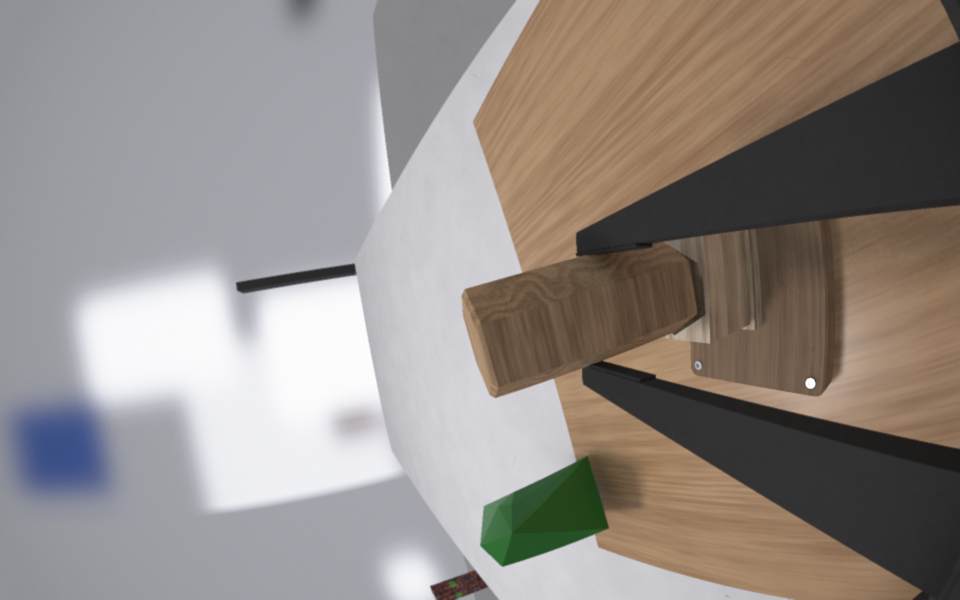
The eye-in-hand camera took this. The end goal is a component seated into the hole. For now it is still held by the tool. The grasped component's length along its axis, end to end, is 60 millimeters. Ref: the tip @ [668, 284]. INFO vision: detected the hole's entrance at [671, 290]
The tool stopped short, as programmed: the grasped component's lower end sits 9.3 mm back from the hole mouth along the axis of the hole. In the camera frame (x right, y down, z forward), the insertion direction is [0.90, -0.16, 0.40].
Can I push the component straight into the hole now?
Not yet. Swing the component's rear end 5° up in the image and 16° toward the camera, pivoting on its tip. Shift the component 2 mm down in the image and 7 mm away from the camera. Then slide it straight in.
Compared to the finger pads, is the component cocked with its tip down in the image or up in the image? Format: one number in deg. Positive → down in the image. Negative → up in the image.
-12
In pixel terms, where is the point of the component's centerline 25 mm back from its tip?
[598, 307]
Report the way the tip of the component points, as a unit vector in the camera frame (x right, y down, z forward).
[0.95, -0.28, 0.14]
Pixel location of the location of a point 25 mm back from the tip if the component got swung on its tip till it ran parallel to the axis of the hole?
[610, 297]
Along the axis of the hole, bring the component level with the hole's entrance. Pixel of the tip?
[685, 280]
